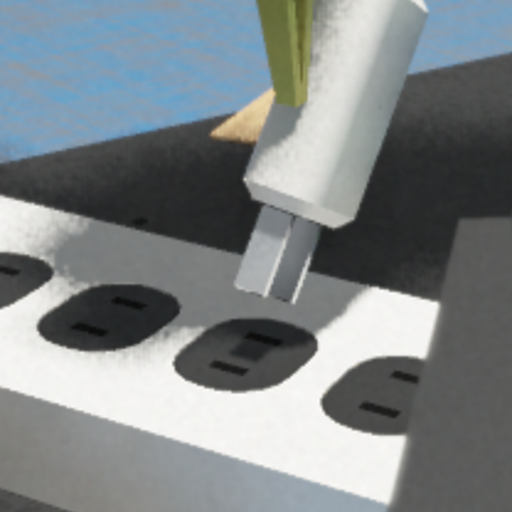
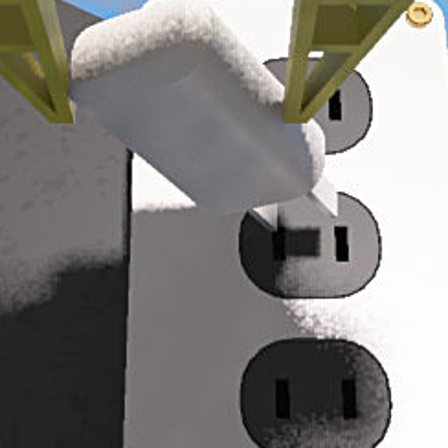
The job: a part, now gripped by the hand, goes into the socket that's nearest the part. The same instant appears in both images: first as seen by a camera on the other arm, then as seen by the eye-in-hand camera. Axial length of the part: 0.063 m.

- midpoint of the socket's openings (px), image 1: (246, 353)
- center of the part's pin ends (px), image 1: (264, 295)
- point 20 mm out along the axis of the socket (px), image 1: (246, 255)
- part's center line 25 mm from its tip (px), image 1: (311, 167)
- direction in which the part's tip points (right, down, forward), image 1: [-0.34, 0.94, -0.08]
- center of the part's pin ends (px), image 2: (304, 210)
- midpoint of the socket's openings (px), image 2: (310, 243)
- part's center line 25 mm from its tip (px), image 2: (243, 152)
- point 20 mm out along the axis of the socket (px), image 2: (318, 208)
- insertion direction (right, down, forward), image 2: [0.00, 0.44, 0.90]
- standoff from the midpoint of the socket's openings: 11.7 mm
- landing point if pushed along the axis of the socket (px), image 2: (300, 231)
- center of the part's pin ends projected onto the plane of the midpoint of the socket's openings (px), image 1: (264, 352)
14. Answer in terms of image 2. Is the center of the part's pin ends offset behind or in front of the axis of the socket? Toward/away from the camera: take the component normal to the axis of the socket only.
behind
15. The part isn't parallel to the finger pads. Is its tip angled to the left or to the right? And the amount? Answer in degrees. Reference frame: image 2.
29 degrees right
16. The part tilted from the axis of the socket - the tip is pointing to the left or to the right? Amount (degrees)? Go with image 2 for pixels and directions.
30 degrees right
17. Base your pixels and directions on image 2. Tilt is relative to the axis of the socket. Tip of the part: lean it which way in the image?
Left
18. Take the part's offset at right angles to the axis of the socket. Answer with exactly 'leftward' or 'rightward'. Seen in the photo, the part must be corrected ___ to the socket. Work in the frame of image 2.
rightward
